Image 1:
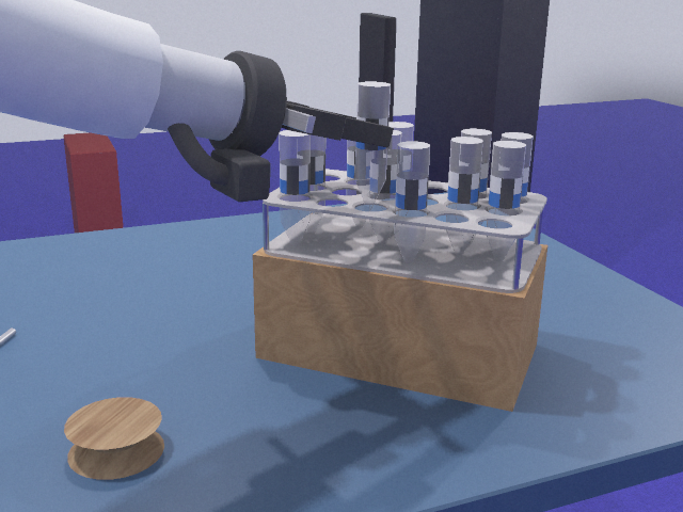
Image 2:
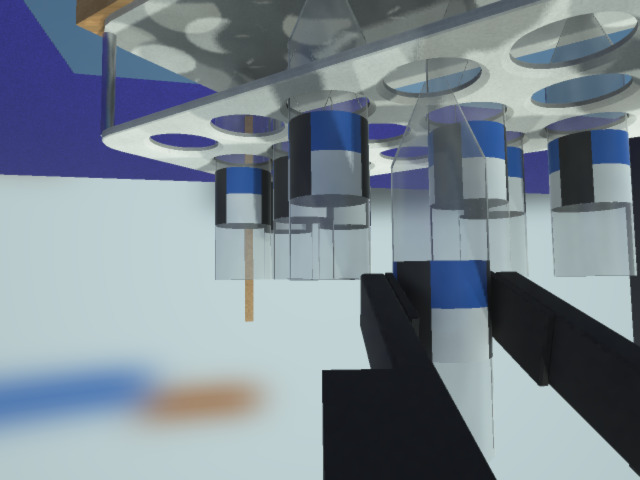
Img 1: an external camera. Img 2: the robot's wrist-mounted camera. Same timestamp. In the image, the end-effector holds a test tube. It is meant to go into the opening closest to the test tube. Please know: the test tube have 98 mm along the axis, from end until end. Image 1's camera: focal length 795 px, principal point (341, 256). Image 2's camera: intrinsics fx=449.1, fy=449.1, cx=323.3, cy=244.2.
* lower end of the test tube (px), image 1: (369, 205)
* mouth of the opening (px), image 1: (370, 206)
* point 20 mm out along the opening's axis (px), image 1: (371, 182)
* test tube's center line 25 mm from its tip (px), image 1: (370, 175)
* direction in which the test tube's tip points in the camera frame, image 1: [-0.03, 0.94, 0.35]
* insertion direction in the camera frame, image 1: [-0.01, 0.93, 0.36]
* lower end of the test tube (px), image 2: (435, 83)
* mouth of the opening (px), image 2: (431, 84)
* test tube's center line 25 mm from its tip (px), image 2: (437, 173)
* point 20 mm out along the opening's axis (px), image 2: (433, 155)
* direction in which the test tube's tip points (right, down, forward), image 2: [-0.01, -1.00, 0.05]
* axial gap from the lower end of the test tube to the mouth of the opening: 0.2 mm
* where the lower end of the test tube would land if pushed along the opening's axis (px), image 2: (435, 82)
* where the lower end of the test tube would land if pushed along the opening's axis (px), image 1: (369, 206)
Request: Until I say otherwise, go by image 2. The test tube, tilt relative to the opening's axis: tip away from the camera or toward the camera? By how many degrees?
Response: 1° toward
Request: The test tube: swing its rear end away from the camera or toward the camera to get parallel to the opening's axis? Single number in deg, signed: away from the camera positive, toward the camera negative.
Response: -1
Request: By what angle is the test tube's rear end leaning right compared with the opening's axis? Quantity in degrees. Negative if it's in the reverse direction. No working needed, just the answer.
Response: 0
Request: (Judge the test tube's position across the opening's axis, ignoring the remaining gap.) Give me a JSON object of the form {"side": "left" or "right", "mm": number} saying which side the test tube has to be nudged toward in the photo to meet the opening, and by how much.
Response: {"side": "left", "mm": 1.1}
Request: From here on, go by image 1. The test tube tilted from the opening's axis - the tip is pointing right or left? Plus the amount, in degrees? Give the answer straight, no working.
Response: 1° left
